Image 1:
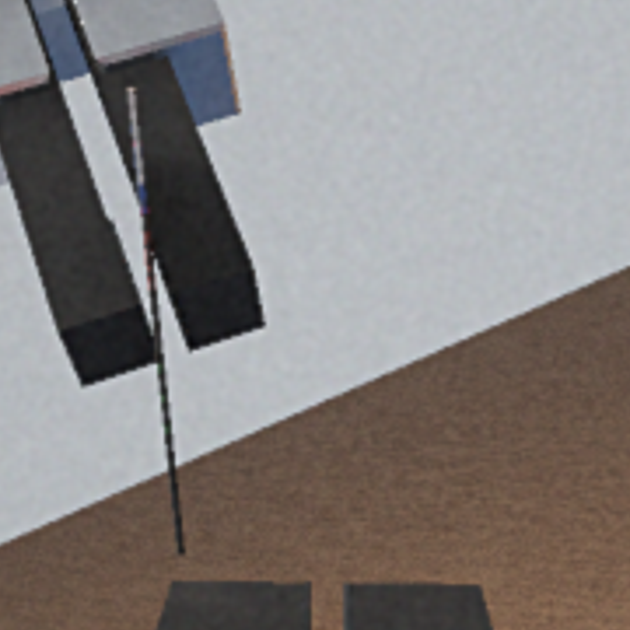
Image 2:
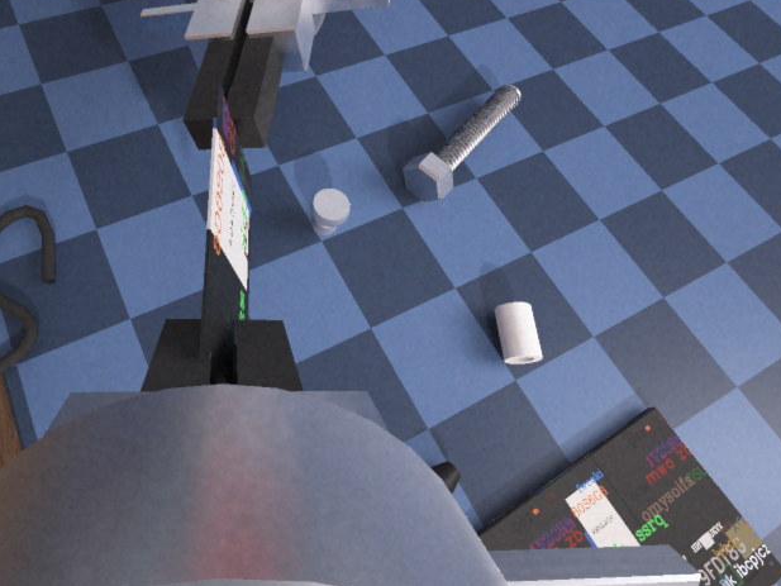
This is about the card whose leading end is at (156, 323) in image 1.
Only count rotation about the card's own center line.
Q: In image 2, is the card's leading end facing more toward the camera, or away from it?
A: away
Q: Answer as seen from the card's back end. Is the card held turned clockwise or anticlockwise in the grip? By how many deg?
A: anticlockwise, 13 degrees
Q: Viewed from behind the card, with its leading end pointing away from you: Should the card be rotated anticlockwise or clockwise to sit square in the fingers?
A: clockwise
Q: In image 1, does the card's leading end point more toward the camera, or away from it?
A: toward
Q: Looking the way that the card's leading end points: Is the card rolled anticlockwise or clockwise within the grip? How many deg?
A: anticlockwise, 13 degrees
